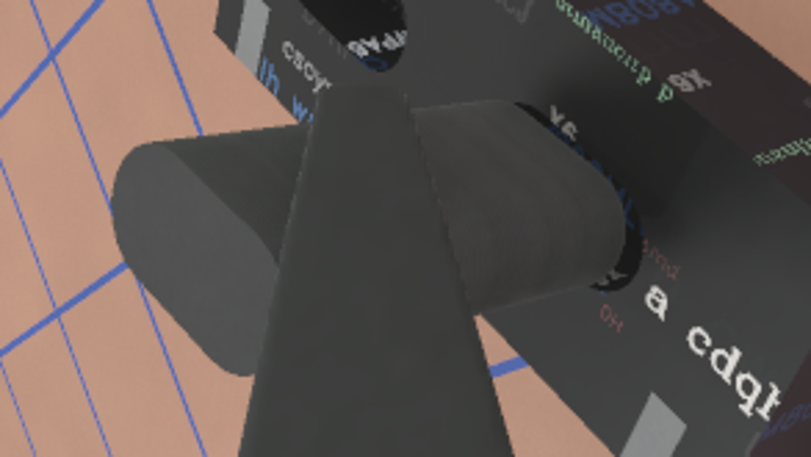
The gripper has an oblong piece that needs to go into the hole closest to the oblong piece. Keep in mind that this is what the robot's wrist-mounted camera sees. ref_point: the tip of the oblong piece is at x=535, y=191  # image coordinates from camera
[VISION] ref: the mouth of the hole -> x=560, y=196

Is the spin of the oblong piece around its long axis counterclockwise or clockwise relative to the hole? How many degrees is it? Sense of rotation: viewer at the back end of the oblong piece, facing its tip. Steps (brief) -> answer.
Across its tip, its midline runs from x=510, y=241 to x=560, y=139
Matched to the hole, that would run from x=509, y=240 to x=561, y=140
So it's rolled about 2° counterclockwise
So: counterclockwise, 2°
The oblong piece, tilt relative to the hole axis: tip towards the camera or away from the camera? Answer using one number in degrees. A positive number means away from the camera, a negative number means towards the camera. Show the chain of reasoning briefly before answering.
If it were straight, the oblong piece would be seen about 50° from end-on
It's seen about 39° from end-on
Its back end leans 50 - 39 = 11° towards the camera, so its tip points away from the camera
So: +11
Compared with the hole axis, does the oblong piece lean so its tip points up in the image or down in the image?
down
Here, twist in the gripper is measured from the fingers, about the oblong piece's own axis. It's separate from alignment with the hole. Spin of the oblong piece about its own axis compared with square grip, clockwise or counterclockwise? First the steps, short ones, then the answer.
Across its tip, its midline runs from x=510, y=241 to x=560, y=139
Square in the fingers, that would run from x=517, y=246 to x=553, y=134
So it's rolled about 8° clockwise
So: clockwise
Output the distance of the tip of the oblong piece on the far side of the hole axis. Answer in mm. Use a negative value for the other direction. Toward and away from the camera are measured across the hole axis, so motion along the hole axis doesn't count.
-1.9
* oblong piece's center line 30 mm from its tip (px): x=291, y=238
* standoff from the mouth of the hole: 4.2 mm
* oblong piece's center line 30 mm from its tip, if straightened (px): x=260, y=284
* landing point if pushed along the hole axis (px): x=569, y=180
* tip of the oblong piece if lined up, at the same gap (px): x=526, y=207
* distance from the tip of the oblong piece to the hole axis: 2.2 mm
